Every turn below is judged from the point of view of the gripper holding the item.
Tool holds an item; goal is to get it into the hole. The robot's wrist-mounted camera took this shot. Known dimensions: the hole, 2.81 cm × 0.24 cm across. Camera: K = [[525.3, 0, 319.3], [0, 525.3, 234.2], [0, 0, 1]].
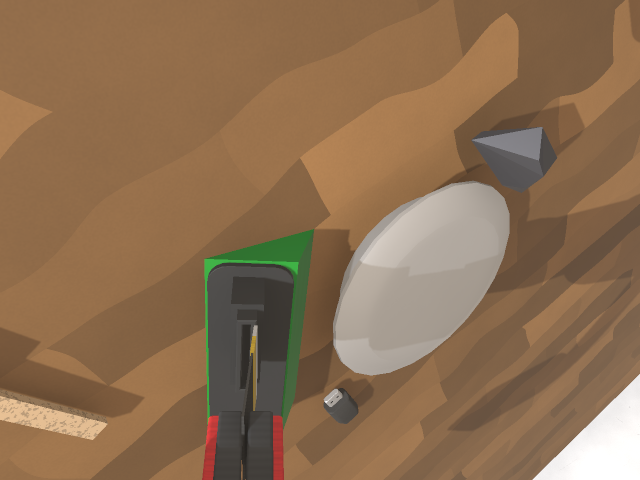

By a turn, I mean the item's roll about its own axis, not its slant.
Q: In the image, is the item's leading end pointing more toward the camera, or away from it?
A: away
